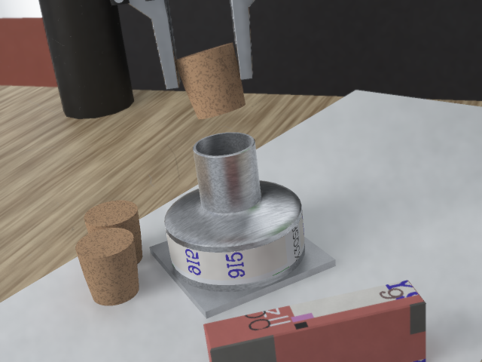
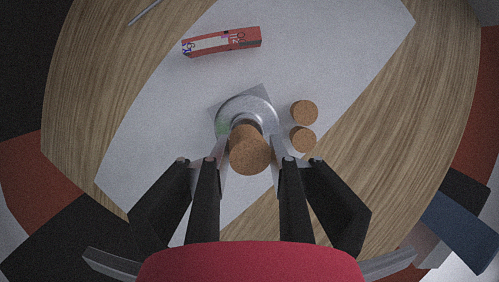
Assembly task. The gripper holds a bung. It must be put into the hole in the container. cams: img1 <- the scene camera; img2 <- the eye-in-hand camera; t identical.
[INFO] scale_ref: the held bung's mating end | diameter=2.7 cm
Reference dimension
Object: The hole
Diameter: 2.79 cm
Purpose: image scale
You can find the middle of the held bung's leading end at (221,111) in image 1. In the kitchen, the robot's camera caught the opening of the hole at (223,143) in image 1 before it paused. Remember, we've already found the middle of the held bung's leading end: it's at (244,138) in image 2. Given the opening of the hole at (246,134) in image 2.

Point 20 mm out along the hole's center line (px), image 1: (218,105)
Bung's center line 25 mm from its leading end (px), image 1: (206,60)
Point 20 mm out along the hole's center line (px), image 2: (245,140)
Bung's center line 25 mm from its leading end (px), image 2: (249,154)
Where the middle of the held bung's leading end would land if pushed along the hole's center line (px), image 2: (244,133)
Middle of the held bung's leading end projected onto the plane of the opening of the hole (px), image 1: (226,144)

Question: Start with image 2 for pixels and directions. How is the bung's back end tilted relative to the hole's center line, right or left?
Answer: Right

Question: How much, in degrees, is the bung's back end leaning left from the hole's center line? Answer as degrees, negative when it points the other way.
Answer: -10

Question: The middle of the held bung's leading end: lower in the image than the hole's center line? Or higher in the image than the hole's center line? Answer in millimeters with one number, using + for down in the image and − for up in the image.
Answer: -1

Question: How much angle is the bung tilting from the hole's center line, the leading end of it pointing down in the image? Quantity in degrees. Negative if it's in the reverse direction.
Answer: -13

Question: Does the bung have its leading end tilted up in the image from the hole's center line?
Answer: Yes

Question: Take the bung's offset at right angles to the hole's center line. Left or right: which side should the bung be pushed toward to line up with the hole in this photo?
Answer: right

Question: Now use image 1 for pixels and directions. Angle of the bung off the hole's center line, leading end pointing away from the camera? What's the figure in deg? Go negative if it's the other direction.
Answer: -13

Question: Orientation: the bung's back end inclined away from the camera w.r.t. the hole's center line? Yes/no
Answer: Yes
